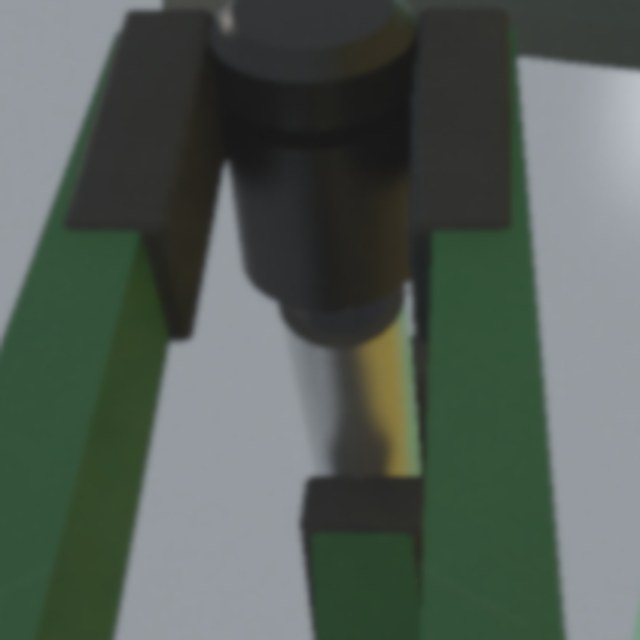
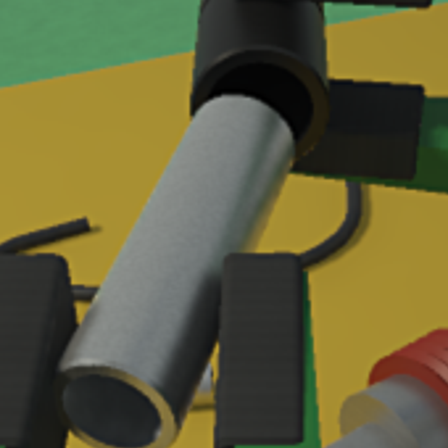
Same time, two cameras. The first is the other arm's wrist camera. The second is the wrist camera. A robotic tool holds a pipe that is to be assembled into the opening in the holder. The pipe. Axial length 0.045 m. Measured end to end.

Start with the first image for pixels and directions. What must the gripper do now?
Swing the pipe's back end 2° to the left and 14° nearer to the camera, pivoting on its tip. Move the pipe 2 mm nearer to the camera. Then push it straight in.
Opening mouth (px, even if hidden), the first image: (333, 254)
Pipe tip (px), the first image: (341, 294)
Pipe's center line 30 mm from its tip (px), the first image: (363, 439)
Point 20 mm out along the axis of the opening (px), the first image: (345, 401)
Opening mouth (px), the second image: (259, 111)
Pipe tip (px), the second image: (241, 144)
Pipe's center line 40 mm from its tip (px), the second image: (131, 373)
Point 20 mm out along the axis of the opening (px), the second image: (257, 208)
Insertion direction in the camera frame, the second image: [0.01, -0.72, 0.69]
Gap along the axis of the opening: 7 mm
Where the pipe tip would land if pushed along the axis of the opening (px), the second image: (243, 113)
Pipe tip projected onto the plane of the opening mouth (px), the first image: (337, 240)
